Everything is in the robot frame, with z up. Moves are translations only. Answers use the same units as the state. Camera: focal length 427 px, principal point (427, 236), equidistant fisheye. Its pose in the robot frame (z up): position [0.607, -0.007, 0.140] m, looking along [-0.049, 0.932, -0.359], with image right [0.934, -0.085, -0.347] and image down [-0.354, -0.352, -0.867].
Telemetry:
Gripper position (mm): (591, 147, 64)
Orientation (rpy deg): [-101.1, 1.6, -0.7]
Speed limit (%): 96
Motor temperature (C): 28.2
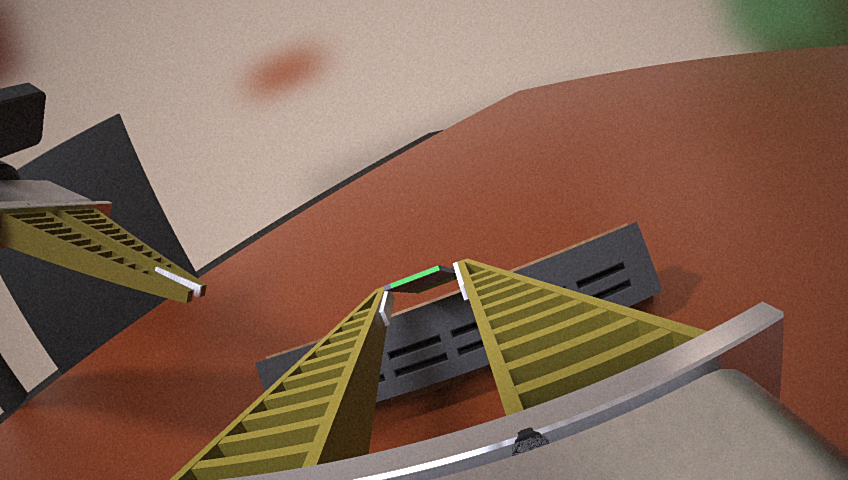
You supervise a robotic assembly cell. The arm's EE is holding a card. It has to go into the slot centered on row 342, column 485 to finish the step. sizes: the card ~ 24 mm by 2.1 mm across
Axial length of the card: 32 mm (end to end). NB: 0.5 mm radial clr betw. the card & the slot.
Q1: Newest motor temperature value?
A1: 28.2 C
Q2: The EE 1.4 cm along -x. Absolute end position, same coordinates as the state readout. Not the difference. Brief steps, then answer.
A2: Now at (591, 147, 64)
Move by (-14, 0, 0)
x: 591 - 14 = 577
y: 147 + 0 = 147
z: 64 + 0 = 64
So: (577, 147, 64)
